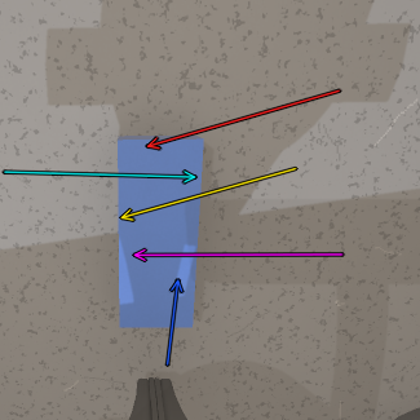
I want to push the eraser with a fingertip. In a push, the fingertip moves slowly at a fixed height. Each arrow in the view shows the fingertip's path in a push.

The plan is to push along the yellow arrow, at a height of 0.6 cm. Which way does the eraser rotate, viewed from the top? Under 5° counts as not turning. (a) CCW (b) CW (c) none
a
